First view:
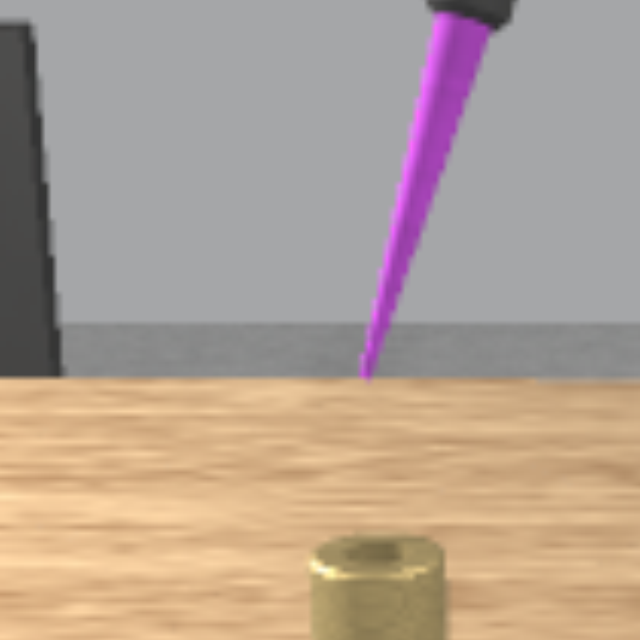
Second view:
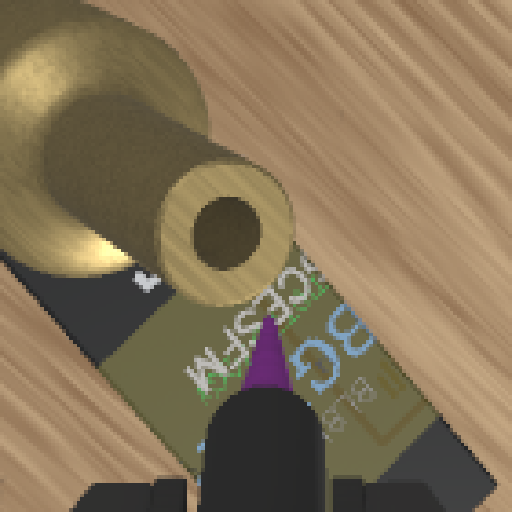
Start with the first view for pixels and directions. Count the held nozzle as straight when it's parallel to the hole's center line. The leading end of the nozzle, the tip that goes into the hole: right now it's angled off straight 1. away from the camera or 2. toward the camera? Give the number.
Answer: 2

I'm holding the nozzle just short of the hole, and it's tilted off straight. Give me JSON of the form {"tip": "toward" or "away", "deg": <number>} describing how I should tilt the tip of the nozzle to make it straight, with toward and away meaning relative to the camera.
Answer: {"tip": "away", "deg": 12.0}

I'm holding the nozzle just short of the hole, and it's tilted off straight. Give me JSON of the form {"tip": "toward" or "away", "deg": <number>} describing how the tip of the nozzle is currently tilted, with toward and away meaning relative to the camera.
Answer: {"tip": "toward", "deg": 12.0}

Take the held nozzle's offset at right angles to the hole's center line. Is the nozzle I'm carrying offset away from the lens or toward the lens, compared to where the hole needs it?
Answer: It's offset away from the lens.

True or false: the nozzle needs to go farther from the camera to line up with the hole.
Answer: False

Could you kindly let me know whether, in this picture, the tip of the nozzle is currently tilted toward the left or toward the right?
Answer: The tip is tilted toward the left.
